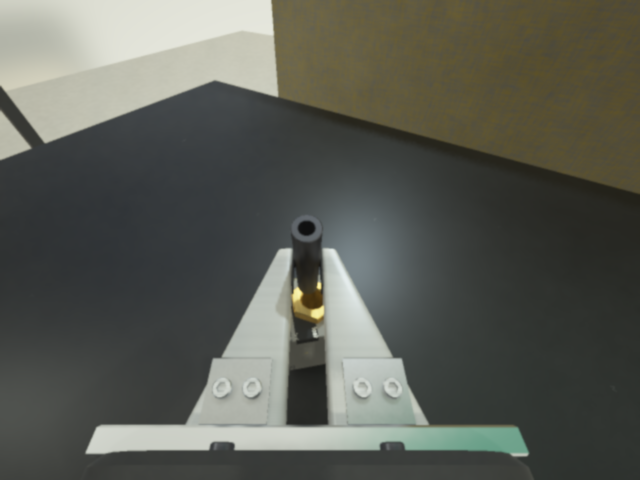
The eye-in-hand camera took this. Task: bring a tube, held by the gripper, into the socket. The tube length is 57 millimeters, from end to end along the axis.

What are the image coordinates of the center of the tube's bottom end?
[307, 284]

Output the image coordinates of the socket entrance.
[313, 298]

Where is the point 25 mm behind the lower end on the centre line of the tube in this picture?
[307, 265]

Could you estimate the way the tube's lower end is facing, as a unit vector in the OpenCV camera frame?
[0.01, 0.43, 0.90]

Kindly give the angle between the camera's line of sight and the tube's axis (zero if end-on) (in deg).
18 deg

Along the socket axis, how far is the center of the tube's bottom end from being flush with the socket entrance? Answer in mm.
8 mm

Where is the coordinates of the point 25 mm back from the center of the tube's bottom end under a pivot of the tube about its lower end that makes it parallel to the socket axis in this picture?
[307, 252]

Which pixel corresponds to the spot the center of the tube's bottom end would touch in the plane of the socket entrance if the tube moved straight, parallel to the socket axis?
[307, 293]

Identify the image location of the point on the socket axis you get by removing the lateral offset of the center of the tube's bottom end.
[313, 289]

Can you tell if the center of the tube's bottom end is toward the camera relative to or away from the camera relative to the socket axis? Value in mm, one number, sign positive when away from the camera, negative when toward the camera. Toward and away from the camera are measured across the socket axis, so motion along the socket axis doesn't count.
3

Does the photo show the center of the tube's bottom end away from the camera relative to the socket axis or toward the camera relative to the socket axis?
Away

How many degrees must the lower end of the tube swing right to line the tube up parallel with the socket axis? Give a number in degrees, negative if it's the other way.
0

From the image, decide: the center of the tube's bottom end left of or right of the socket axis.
Left

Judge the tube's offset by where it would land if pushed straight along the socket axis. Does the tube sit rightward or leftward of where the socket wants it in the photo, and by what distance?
Leftward, 3 mm

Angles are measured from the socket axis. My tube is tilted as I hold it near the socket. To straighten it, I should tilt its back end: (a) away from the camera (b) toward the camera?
a

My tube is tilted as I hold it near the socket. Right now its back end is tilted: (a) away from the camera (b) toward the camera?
b
